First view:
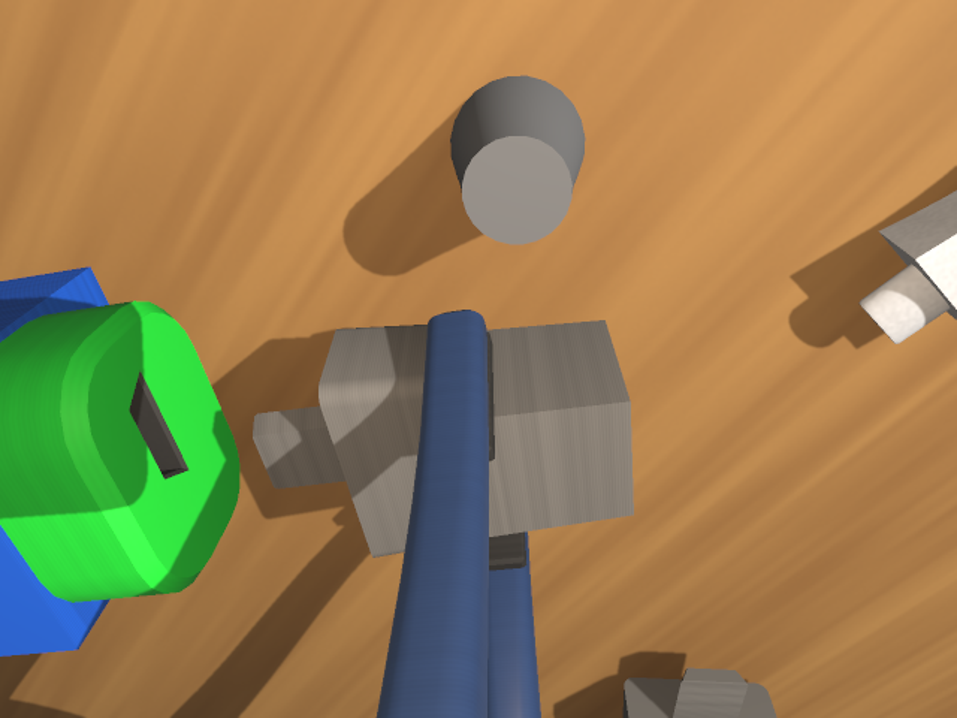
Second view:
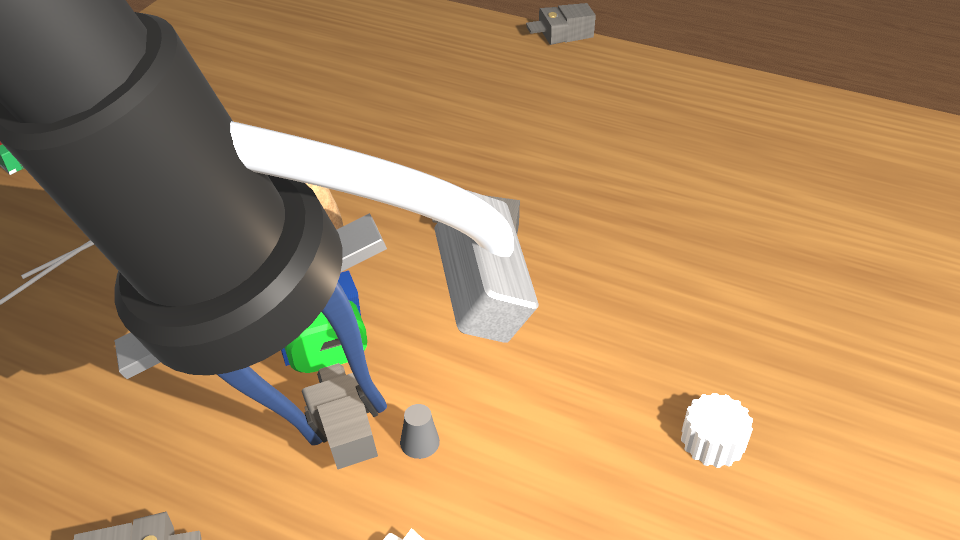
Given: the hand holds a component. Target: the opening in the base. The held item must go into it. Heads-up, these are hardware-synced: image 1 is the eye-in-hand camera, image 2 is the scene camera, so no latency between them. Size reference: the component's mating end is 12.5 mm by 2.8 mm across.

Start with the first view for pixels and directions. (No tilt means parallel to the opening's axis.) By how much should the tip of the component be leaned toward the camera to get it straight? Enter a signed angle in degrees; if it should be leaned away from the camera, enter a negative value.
-3°
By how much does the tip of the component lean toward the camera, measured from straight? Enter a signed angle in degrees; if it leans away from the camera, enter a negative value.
3°
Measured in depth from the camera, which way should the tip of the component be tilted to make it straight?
Away from the camera
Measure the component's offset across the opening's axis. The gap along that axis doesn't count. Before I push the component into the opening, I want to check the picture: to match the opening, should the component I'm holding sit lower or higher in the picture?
higher
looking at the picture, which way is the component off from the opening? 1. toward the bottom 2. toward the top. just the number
1
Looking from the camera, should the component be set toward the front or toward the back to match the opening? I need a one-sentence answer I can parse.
It should be set toward the front.
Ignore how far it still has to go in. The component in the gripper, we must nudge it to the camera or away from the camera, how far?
To the camera, 5 mm.
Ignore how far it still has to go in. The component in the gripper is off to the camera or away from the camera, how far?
Away from the camera, 5 mm.
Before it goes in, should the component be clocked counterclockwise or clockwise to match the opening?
clockwise
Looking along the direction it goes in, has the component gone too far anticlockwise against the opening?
Yes
